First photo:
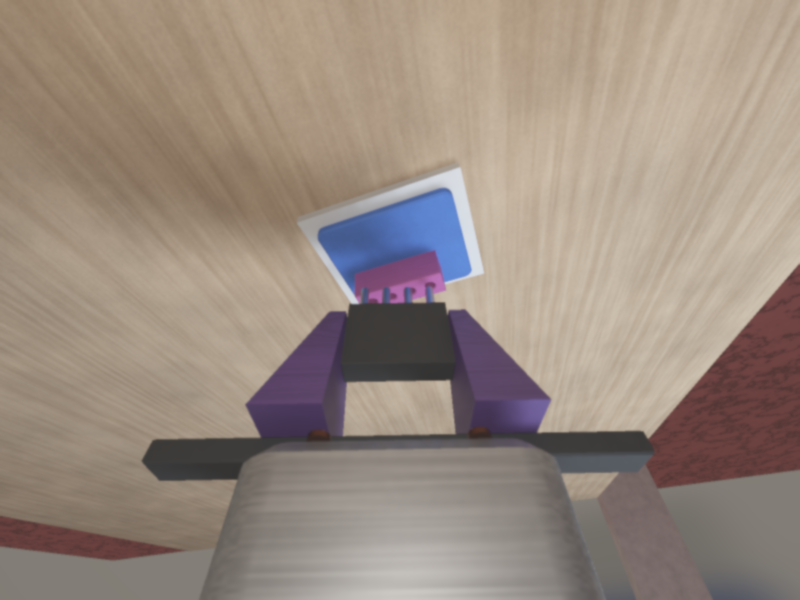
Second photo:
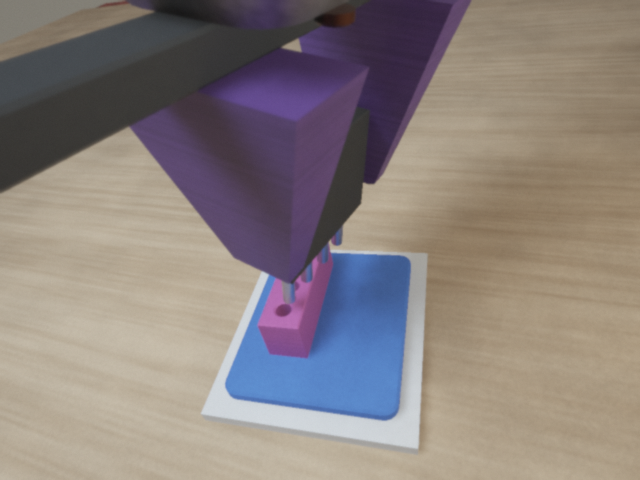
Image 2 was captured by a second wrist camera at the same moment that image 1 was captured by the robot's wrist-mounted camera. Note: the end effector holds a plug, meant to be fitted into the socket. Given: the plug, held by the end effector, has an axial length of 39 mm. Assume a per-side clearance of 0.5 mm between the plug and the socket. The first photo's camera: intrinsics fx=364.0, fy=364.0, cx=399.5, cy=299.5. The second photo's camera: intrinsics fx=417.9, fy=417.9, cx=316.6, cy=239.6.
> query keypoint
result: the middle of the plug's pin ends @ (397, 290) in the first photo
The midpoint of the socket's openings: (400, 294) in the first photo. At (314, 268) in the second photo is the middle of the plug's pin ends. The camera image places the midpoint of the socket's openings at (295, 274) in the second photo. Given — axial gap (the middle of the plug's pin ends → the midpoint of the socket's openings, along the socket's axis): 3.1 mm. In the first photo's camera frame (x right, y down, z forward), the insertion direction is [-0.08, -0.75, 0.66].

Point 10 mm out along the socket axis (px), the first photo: (402, 314)
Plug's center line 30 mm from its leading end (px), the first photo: (398, 349)
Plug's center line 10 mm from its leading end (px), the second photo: (314, 241)
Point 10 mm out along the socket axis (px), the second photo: (287, 248)
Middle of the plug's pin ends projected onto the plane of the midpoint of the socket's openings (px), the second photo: (316, 276)
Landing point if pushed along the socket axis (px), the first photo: (396, 284)
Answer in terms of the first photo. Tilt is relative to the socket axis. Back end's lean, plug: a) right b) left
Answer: b
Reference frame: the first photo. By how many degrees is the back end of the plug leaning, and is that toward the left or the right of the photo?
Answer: 2.9°, toward the left.
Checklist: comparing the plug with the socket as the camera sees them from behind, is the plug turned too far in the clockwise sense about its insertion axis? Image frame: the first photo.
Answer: Yes
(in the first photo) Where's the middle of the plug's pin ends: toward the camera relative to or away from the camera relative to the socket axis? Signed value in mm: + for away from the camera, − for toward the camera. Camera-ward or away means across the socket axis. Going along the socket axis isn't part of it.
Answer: -6
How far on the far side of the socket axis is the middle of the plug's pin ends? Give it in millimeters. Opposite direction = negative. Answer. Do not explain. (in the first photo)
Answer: -6
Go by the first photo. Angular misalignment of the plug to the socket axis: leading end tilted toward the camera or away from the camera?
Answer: Away
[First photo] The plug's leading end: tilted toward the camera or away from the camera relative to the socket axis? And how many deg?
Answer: Away, 9.1 degrees
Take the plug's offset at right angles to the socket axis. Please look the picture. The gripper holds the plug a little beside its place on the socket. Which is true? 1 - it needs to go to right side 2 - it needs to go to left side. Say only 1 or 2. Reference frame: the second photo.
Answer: 2
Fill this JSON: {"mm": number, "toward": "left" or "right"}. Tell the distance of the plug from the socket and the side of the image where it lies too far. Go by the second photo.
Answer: {"mm": 5, "toward": "right"}
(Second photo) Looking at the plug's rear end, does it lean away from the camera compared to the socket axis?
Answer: No
